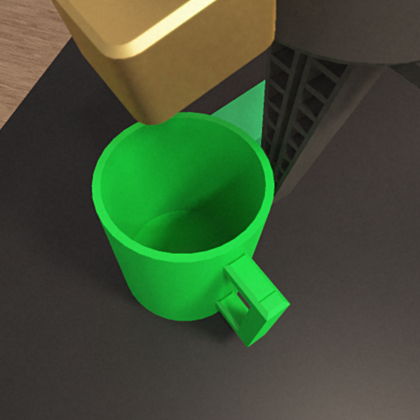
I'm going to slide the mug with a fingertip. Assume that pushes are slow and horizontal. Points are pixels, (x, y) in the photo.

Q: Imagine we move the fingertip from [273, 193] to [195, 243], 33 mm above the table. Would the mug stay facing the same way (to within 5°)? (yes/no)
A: yes
